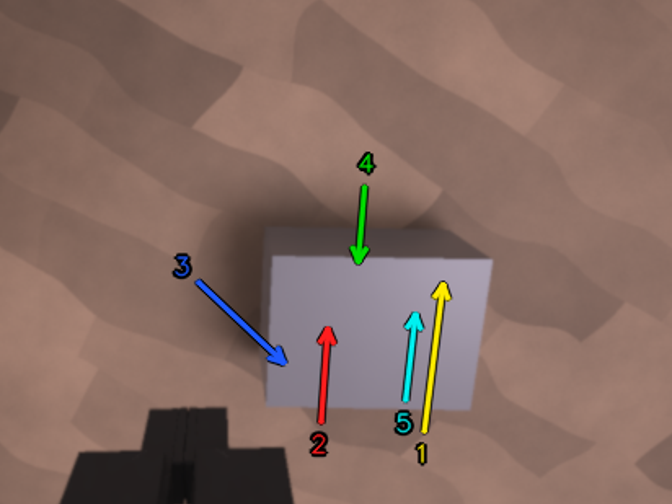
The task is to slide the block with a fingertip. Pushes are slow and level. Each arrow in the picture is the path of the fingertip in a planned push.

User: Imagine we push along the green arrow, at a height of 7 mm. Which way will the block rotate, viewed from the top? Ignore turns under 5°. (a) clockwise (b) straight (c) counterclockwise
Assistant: b
